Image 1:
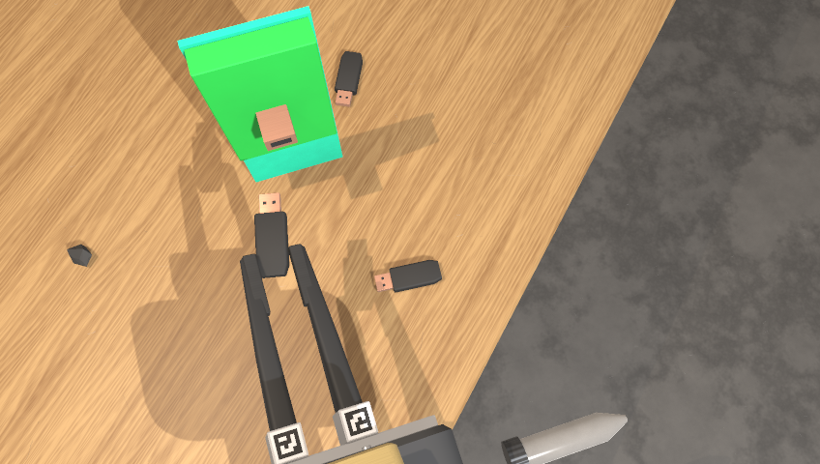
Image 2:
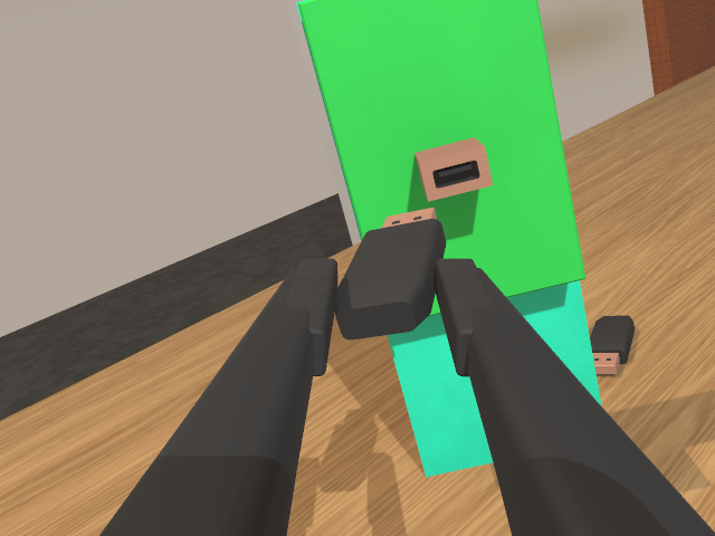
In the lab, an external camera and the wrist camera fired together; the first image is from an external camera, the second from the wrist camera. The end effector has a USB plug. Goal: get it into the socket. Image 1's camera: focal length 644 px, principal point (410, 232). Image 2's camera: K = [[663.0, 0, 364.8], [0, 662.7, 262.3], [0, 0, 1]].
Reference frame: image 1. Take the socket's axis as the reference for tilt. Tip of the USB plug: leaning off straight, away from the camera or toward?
Toward
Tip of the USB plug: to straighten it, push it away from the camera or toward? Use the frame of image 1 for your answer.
Away
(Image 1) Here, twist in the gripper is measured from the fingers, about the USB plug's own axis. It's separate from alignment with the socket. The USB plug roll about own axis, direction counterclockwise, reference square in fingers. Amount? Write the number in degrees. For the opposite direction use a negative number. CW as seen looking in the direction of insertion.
15.7
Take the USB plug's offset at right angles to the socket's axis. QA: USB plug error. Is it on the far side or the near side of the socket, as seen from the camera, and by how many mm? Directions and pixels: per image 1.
Far side, 3.5 mm
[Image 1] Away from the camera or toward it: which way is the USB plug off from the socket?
away
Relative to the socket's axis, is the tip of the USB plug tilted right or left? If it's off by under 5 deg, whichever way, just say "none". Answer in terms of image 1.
right
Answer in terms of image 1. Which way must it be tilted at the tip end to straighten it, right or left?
left
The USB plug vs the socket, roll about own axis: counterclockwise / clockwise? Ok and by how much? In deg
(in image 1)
0.5 deg counterclockwise
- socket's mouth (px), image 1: (281, 142)
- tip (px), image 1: (269, 194)
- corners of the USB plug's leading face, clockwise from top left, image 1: (258, 194), (279, 192), (280, 194), (260, 196)
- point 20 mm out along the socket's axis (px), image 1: (289, 171)
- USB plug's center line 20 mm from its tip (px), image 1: (271, 227)
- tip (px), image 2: (412, 220)
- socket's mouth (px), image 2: (456, 174)
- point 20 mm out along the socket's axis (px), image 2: (465, 188)
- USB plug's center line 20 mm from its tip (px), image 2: (399, 254)
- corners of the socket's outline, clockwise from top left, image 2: (432, 171), (476, 159), (480, 177), (436, 189)
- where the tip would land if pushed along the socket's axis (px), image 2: (406, 195)
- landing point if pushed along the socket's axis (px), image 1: (257, 151)
